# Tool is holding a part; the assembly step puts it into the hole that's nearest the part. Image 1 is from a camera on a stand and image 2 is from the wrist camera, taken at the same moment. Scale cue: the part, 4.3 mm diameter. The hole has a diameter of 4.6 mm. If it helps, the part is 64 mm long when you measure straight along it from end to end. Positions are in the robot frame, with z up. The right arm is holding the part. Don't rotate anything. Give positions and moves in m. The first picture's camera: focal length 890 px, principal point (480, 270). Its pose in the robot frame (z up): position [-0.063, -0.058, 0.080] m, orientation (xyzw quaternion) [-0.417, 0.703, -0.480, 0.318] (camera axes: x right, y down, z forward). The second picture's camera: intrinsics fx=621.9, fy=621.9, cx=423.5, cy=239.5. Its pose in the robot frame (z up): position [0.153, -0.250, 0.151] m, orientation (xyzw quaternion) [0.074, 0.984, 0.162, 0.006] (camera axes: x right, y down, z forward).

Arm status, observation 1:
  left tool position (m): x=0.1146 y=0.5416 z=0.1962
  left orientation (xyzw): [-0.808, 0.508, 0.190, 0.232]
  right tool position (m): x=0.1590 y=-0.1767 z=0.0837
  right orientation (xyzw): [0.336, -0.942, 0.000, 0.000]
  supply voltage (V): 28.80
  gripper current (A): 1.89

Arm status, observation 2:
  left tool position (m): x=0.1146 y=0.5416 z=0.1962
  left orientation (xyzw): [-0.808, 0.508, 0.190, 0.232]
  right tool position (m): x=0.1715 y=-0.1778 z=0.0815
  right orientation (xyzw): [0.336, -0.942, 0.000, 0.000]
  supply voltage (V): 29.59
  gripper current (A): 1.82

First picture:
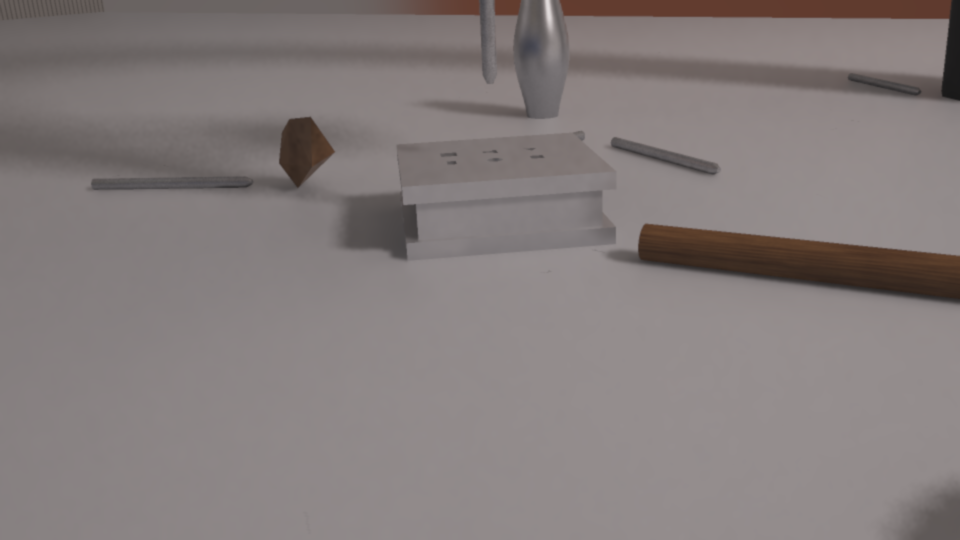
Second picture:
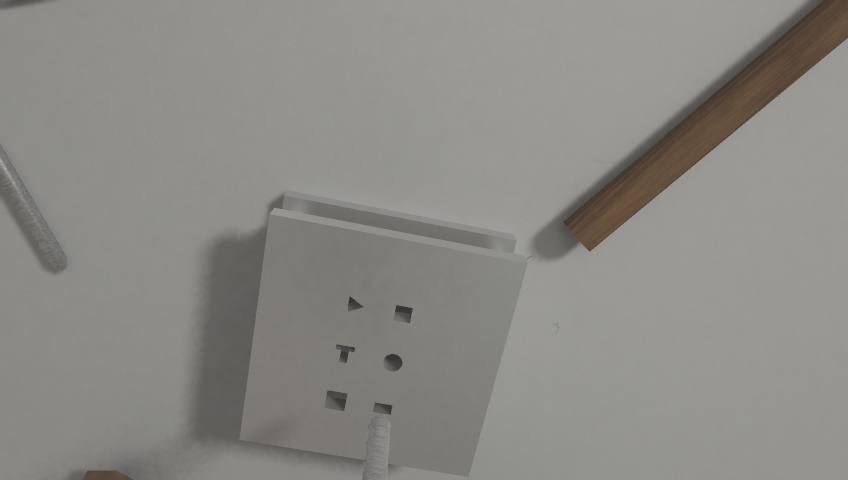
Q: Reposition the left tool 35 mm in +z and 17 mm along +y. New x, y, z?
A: x=0.1146 y=0.5586 z=0.2312
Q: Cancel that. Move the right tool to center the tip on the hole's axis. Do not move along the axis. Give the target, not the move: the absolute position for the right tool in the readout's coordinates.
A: x=0.1698 y=-0.1774 z=0.0815
